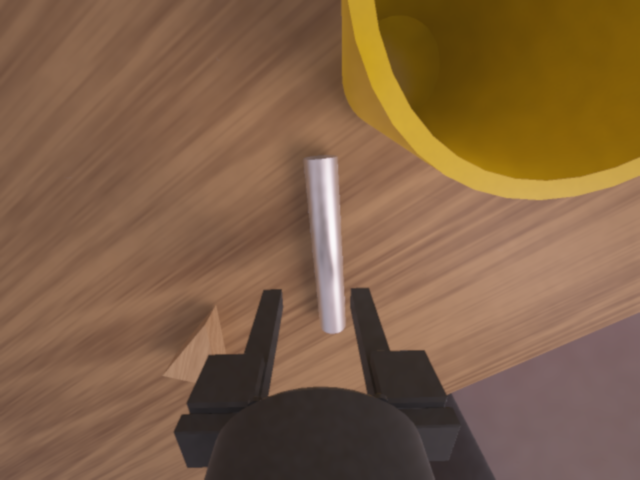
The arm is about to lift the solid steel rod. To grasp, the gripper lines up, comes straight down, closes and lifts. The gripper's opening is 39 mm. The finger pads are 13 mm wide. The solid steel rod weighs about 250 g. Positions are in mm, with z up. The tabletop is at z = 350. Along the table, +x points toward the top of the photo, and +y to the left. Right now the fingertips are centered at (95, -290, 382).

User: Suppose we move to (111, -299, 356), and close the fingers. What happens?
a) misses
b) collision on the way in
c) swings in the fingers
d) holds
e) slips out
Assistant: d

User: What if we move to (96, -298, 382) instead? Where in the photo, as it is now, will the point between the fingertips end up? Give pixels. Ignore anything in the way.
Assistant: (328, 293)
